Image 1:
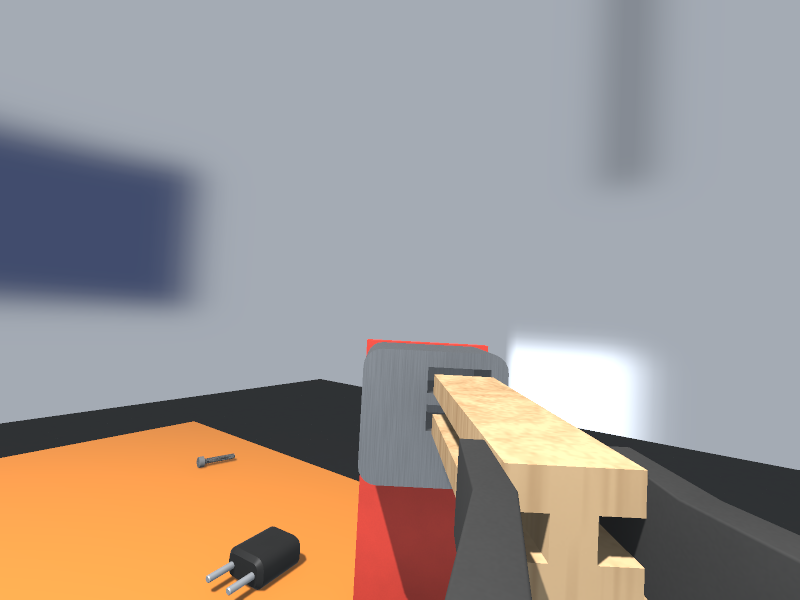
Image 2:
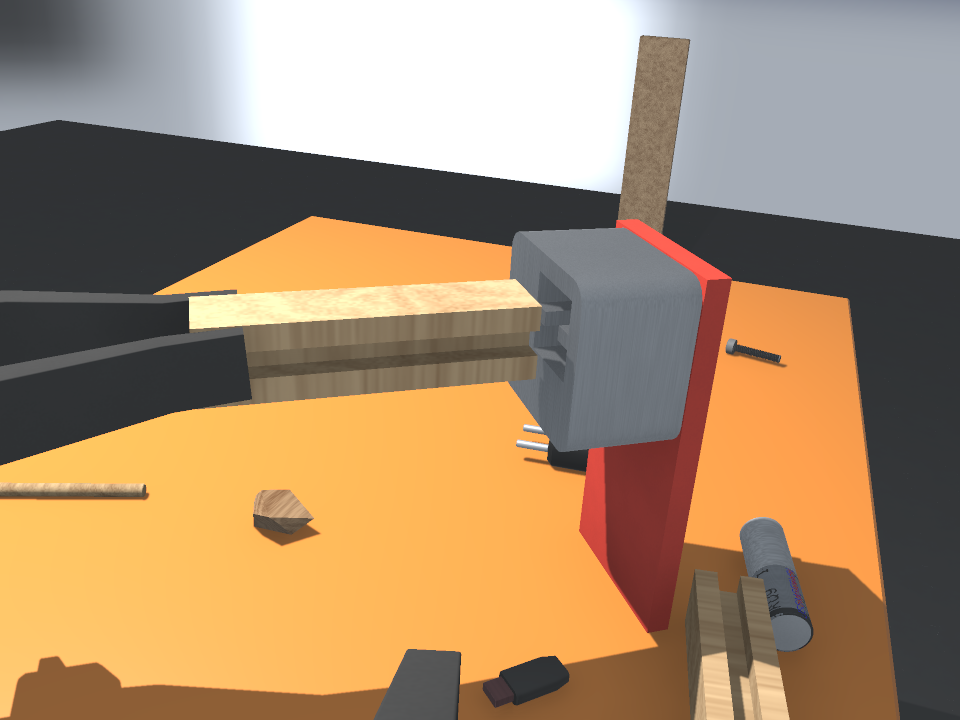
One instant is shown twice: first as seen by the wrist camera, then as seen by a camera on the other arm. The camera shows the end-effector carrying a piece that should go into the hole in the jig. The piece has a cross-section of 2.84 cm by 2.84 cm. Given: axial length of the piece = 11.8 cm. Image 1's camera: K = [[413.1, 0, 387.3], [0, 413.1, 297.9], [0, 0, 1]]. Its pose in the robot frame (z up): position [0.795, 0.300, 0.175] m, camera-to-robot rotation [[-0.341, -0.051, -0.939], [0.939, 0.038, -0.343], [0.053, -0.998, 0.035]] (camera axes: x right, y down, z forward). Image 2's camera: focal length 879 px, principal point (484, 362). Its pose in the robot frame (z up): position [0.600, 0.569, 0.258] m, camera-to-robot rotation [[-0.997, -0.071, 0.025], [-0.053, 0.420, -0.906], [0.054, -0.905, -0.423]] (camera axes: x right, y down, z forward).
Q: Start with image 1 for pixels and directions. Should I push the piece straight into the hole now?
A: Yes. It's lined up and straight, so slide it straight in.
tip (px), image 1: (462, 405)
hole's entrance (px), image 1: (458, 400)
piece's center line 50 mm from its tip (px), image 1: (488, 436)
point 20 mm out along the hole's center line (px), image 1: (466, 409)
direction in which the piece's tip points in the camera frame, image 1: [-0.01, 0.03, 1.00]
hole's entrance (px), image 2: (551, 325)
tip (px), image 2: (525, 328)
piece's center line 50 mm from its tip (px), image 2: (392, 337)
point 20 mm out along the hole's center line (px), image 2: (500, 329)
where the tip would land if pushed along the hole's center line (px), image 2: (551, 326)
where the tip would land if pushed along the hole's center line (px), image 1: (458, 400)
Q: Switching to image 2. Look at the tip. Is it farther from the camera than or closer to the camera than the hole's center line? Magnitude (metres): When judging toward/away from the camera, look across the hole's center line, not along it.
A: farther, 0.0001 m
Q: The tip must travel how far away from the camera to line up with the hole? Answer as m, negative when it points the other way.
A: -0.0001
